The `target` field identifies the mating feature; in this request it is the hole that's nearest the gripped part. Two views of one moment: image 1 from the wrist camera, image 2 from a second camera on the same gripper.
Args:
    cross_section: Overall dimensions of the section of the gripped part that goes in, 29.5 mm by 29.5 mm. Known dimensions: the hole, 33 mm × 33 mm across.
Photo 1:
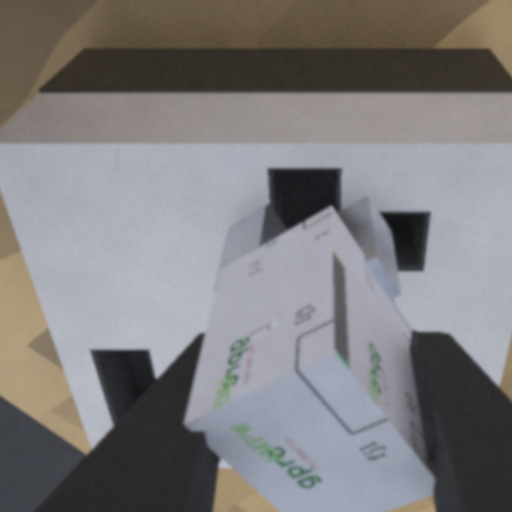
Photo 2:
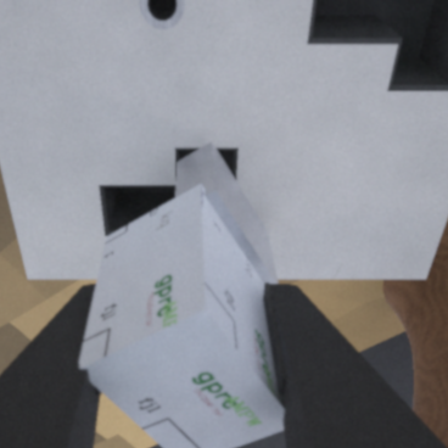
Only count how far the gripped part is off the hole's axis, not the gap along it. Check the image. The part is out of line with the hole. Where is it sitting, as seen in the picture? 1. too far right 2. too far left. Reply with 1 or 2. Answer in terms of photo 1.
2
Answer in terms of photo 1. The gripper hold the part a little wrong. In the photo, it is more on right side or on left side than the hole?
Left side
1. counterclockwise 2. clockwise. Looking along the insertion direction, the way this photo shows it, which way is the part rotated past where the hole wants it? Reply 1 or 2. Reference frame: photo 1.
1
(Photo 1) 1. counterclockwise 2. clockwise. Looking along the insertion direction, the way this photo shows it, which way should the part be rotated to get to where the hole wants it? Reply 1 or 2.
2
